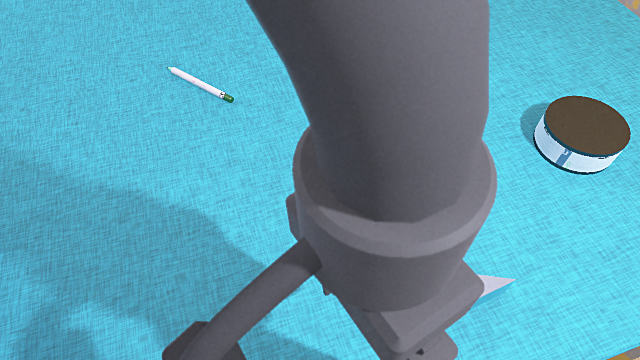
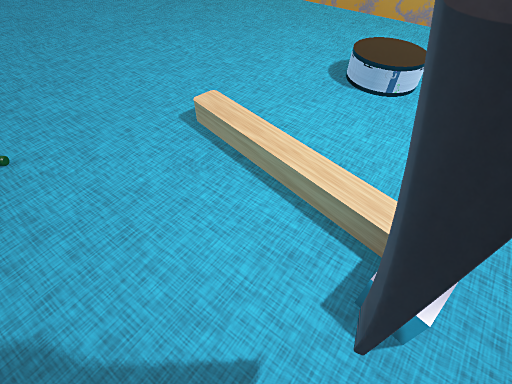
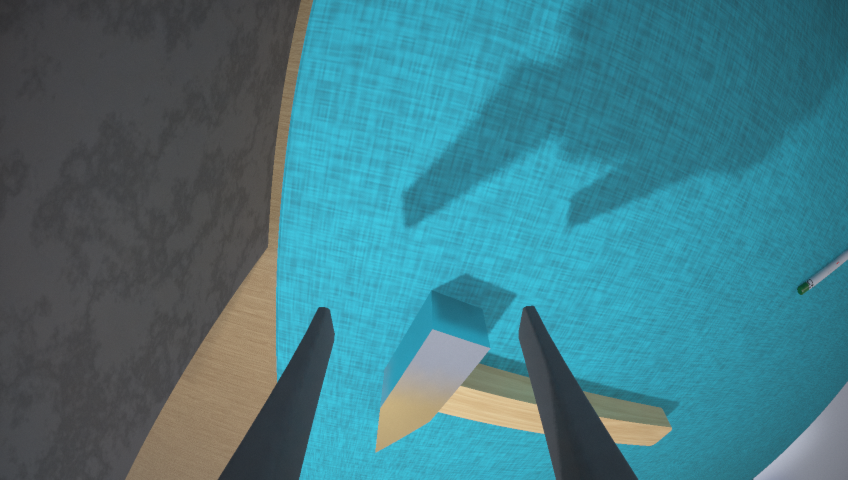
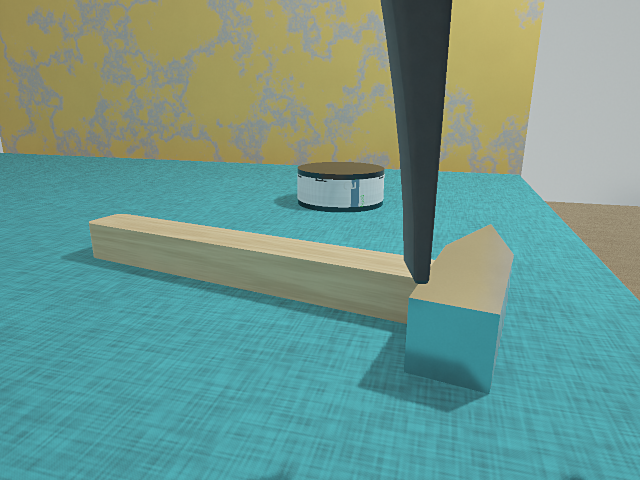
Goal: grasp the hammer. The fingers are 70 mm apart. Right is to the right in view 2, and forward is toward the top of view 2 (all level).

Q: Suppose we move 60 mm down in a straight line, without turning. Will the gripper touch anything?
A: Yes.
